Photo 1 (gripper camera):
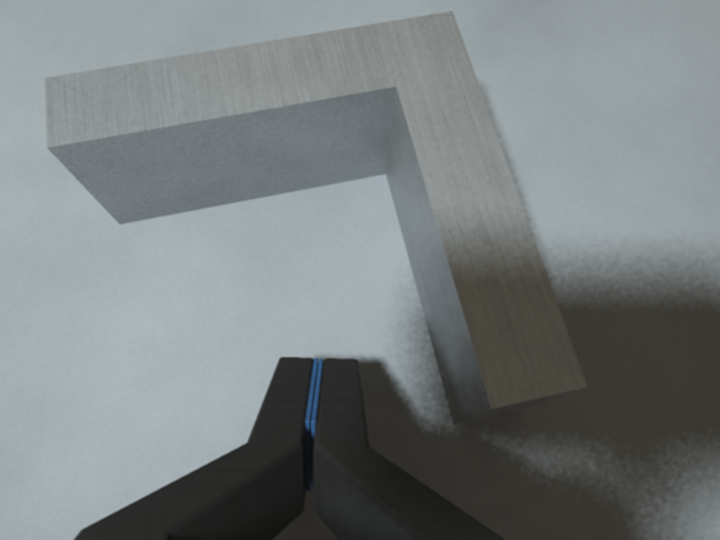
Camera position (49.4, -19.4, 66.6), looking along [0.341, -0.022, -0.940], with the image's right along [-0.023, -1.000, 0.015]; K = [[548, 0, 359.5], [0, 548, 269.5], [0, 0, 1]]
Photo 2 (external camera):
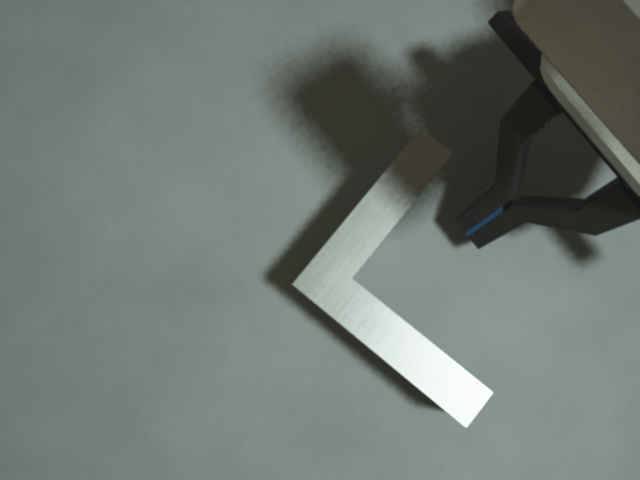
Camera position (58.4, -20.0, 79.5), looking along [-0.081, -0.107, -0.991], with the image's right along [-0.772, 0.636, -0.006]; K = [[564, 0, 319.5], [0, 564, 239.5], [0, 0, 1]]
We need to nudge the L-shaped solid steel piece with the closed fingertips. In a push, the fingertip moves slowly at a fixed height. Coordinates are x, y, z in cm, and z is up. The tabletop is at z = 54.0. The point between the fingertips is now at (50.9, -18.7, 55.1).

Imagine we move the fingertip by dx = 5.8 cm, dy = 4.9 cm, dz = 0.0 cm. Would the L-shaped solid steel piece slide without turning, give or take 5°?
No.

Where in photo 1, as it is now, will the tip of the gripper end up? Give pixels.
(115, 150)

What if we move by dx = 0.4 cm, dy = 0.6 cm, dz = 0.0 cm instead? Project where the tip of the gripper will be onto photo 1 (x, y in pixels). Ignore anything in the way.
(288, 373)
